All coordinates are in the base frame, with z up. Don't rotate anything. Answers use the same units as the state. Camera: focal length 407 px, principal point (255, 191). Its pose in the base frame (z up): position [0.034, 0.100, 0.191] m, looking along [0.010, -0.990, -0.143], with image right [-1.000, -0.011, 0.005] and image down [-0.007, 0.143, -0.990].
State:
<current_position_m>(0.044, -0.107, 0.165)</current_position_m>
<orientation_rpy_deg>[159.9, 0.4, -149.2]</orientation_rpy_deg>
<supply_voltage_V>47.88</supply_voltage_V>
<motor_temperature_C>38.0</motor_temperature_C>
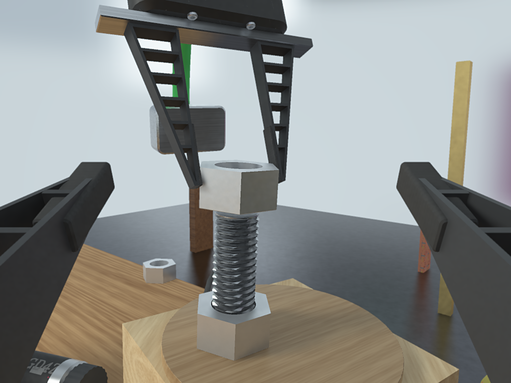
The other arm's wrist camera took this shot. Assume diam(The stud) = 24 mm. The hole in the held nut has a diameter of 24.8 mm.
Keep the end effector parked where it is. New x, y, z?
(0.044, -0.107, 0.165)
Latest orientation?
[159.9, 0.4, -149.2]
